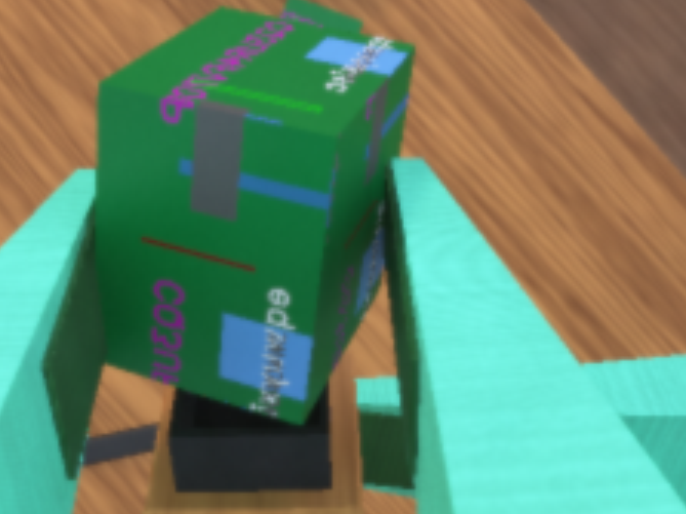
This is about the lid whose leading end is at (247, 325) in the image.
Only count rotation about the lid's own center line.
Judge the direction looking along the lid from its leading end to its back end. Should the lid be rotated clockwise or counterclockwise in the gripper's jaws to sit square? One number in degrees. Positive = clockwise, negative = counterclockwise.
19.0
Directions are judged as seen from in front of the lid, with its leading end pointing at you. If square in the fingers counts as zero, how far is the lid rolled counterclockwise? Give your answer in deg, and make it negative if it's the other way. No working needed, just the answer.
19.0
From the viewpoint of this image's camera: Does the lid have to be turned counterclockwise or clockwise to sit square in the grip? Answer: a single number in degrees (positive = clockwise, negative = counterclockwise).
-19.0
